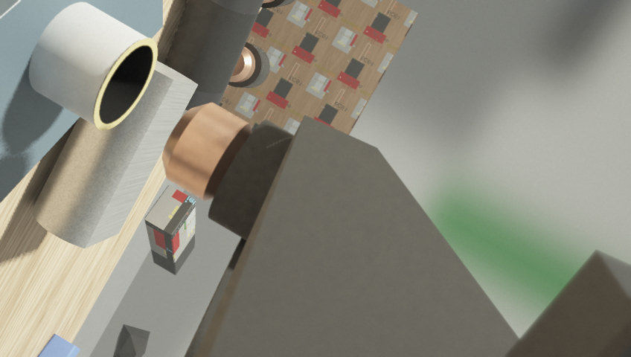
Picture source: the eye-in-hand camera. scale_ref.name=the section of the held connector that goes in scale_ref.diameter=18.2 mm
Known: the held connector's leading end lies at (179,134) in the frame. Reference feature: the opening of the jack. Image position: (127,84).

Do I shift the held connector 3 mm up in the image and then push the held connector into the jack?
Yes. It's already straight, so go ahead.

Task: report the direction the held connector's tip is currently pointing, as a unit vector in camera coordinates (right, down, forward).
[-0.86, -0.50, 0.04]

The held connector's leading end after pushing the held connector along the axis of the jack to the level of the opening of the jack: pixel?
(118,99)

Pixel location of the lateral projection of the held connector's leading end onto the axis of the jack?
(188,120)

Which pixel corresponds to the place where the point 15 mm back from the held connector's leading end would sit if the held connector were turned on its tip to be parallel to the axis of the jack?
(243,171)
